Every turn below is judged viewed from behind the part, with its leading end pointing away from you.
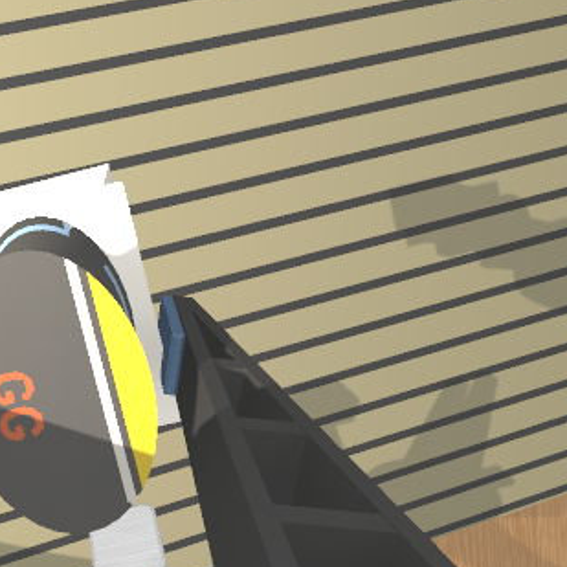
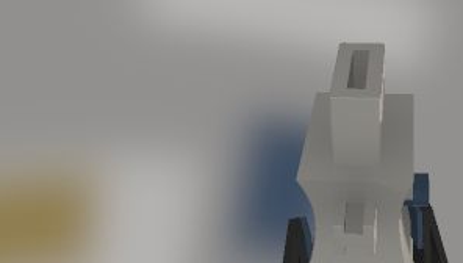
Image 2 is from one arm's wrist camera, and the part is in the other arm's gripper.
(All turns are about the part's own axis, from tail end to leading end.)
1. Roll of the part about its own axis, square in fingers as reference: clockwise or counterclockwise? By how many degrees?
counterclockwise, 19°
